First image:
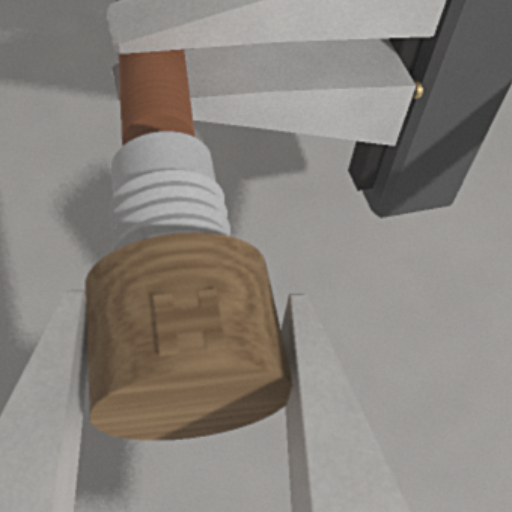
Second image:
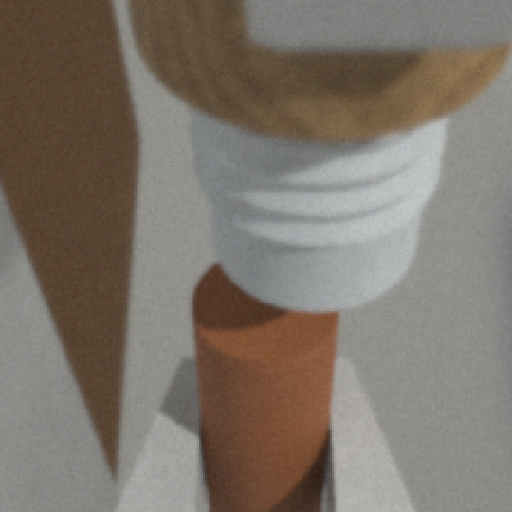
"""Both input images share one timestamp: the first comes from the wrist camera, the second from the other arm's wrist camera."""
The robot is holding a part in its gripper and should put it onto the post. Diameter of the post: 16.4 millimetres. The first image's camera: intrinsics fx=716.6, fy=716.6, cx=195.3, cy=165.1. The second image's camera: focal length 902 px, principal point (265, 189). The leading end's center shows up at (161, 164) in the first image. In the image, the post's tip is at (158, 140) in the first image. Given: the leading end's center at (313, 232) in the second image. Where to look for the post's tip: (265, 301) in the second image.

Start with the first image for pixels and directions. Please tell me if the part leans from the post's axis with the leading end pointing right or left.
left
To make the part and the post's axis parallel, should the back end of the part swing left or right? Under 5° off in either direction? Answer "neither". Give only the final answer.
neither
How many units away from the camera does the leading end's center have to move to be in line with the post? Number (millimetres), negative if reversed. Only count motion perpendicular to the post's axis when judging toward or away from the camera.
4.9
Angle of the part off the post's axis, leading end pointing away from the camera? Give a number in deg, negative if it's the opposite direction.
-1
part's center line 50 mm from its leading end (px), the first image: (192, 399)
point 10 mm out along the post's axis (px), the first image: (161, 175)
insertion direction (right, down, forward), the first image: [-0.09, -0.77, 0.63]
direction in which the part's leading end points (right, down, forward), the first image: [-0.13, -0.77, 0.62]
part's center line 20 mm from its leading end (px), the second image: (318, 76)
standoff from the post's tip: 10.9 mm
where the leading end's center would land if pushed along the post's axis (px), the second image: (310, 301)
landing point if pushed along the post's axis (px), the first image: (158, 125)
